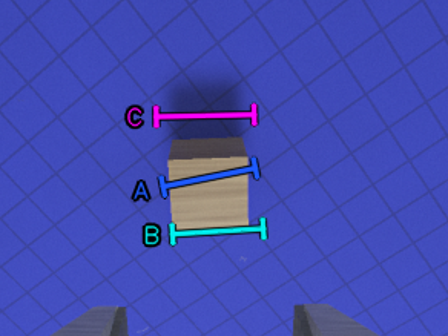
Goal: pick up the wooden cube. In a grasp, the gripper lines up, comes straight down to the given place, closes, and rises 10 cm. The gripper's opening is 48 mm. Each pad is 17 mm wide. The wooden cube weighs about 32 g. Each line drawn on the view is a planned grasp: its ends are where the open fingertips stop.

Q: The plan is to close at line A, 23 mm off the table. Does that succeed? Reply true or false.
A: true
